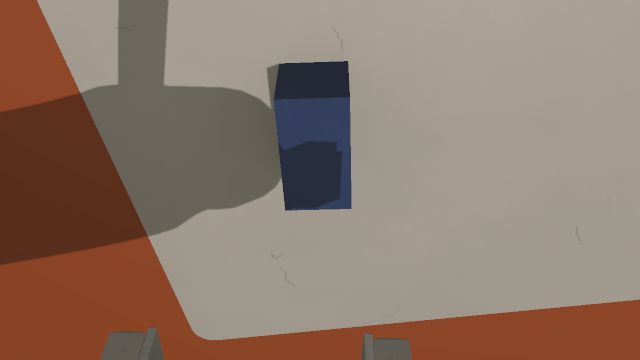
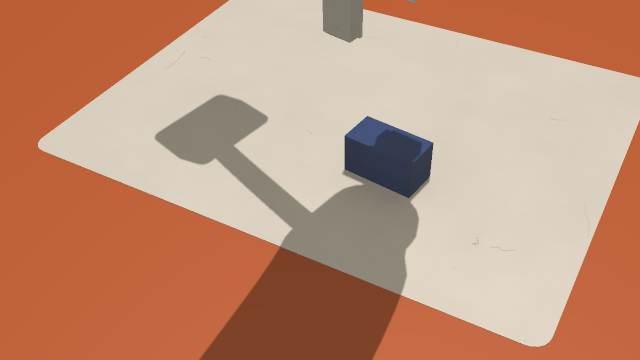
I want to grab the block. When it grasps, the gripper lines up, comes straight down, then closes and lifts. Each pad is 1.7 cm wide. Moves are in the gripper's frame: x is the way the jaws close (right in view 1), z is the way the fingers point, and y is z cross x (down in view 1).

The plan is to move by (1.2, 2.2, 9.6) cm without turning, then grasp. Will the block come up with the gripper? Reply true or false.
true
